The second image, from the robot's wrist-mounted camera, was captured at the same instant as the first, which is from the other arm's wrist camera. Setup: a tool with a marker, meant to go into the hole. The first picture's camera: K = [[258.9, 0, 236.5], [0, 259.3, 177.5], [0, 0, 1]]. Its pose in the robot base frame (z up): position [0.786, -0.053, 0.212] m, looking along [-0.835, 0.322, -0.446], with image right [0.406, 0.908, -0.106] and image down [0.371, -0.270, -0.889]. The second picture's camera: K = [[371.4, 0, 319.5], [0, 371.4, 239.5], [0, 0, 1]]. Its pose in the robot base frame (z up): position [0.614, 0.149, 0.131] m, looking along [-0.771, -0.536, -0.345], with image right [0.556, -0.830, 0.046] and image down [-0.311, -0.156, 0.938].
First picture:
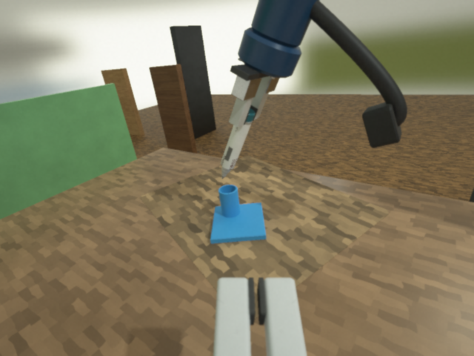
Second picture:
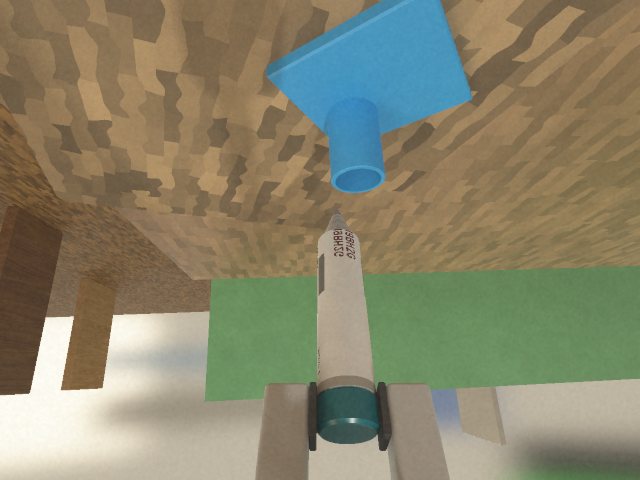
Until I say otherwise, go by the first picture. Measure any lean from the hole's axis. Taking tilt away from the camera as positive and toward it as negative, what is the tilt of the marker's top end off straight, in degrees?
-15°
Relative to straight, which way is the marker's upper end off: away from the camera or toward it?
Its upper end is off toward the camera.
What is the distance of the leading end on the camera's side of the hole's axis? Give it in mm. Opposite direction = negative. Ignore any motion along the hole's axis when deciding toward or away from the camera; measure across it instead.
-16.9
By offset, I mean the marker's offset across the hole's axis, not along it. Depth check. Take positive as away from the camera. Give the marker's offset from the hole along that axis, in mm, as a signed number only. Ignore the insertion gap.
+16.9
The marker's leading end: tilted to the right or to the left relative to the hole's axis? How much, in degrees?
Left, 22 degrees
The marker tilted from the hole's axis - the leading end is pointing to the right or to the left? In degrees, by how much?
Left, 22 degrees
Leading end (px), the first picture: (222, 178)
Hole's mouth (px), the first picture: (227, 189)
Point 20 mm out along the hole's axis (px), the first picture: (226, 175)
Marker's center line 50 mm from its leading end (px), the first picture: (233, 149)
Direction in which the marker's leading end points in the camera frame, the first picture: [-0.31, 0.74, 0.60]
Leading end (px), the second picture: (336, 210)
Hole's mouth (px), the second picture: (358, 180)
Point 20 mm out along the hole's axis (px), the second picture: (361, 219)
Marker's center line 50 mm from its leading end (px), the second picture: (340, 288)
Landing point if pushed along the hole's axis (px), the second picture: (335, 195)
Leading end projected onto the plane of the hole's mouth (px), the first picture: (223, 183)
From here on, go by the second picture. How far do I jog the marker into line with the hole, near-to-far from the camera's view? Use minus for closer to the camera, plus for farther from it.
-13.3 mm
